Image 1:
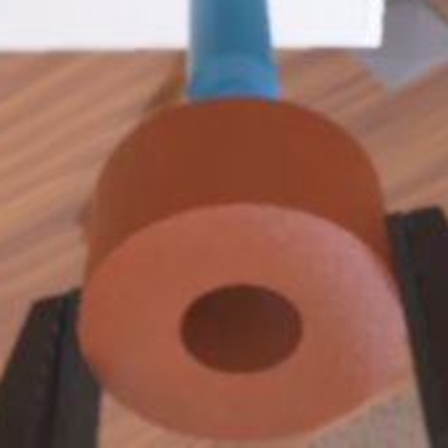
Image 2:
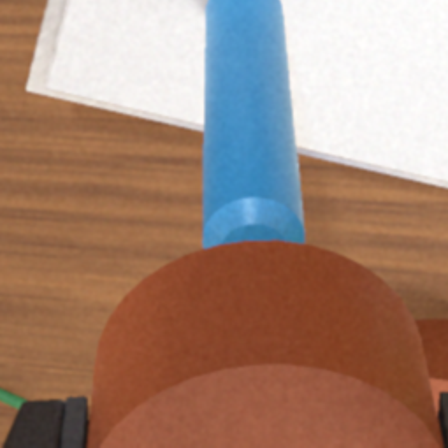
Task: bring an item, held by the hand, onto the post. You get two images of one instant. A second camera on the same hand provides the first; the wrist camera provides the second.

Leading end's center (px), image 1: (238, 210)
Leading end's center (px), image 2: (259, 369)
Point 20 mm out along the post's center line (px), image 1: (237, 217)
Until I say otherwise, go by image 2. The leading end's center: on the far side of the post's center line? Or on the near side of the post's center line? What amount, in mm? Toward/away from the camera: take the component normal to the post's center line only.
Near side, 0.4 mm
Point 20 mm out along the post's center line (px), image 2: (259, 383)
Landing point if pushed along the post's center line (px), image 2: (254, 248)
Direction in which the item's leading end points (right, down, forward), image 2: [-0.03, -0.43, 0.90]
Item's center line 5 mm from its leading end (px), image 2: (261, 407)
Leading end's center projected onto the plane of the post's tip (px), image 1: (233, 104)
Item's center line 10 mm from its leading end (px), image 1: (240, 279)
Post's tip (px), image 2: (254, 251)
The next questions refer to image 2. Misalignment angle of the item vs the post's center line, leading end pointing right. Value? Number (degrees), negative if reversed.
-1
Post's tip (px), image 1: (232, 102)
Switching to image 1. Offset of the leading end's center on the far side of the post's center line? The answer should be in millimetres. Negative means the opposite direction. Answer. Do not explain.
0.4
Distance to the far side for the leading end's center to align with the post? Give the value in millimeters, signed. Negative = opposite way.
-0.4
